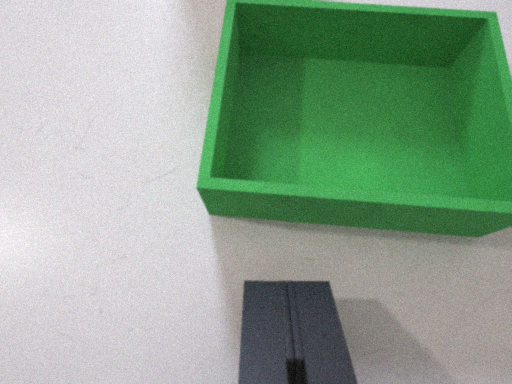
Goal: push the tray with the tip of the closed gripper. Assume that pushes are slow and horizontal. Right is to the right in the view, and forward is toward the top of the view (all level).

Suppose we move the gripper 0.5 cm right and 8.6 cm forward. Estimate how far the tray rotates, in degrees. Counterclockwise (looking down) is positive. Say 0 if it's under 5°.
-24

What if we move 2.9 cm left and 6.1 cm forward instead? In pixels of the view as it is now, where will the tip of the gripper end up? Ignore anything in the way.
(211, 150)
